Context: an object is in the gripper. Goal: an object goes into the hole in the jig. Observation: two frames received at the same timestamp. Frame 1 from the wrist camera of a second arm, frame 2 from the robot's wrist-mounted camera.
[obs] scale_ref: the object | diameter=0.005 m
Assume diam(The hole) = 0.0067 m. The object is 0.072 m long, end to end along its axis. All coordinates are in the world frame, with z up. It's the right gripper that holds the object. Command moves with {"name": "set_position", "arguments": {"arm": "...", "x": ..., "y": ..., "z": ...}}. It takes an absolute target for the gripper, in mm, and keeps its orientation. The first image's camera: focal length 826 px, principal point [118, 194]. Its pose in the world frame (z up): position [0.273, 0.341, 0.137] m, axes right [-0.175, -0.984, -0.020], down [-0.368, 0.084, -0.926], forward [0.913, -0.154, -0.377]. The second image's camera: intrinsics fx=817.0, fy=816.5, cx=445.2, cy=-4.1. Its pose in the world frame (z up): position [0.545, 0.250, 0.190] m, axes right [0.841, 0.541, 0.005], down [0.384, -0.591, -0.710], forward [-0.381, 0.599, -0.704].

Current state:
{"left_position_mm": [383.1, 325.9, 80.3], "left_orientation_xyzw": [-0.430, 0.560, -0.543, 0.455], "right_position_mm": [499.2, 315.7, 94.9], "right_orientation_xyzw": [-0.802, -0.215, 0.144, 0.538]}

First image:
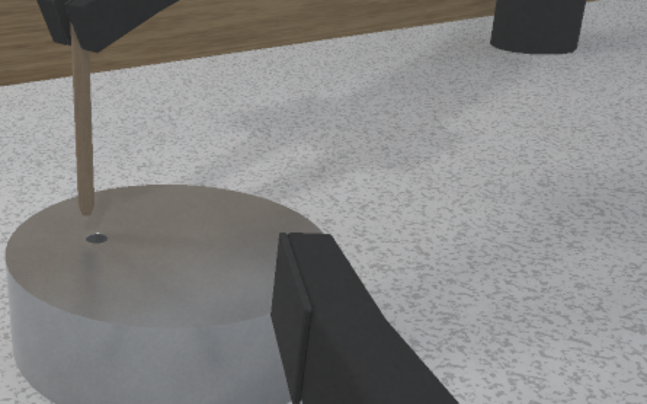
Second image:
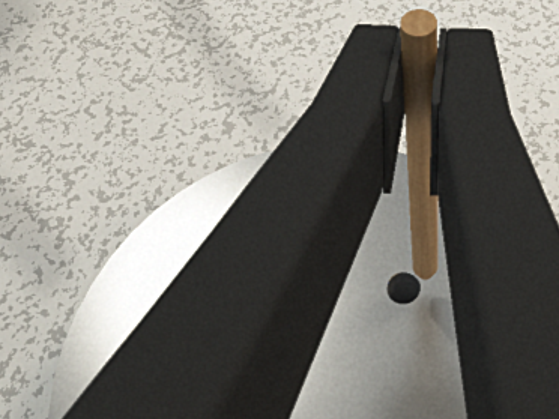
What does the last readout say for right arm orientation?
[-0.802, -0.215, 0.144, 0.538]
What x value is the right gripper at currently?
499.2 mm
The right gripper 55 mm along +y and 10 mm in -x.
{"name": "set_position", "arguments": {"arm": "right", "x": 489.2, "y": 370.7, "z": 94.9}}
